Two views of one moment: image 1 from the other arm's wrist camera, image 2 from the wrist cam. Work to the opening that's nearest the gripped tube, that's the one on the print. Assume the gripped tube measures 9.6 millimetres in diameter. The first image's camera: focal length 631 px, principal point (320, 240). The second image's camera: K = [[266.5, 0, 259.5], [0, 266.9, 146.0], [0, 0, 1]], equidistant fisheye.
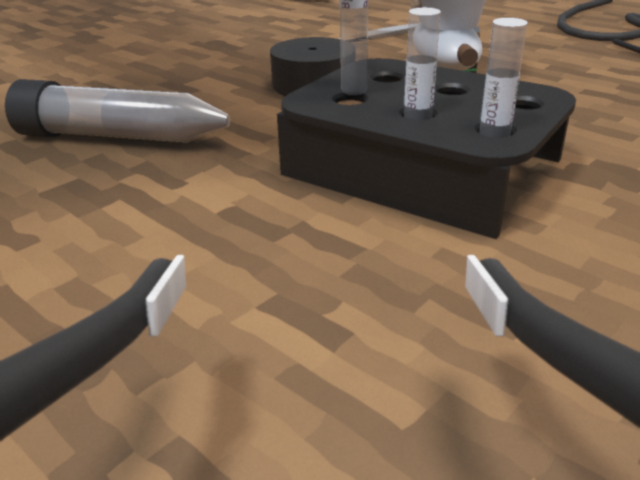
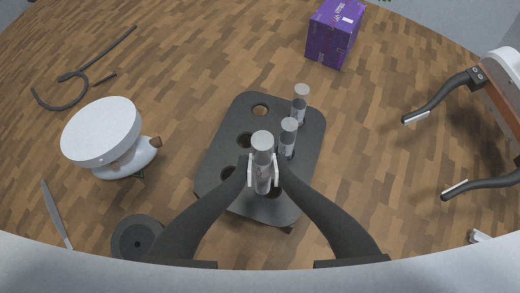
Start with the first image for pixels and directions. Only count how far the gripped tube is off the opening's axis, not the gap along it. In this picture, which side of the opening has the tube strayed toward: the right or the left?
It has strayed toward the right.
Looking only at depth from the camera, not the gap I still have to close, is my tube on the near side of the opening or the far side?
It's on the far side.
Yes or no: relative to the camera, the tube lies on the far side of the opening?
Yes
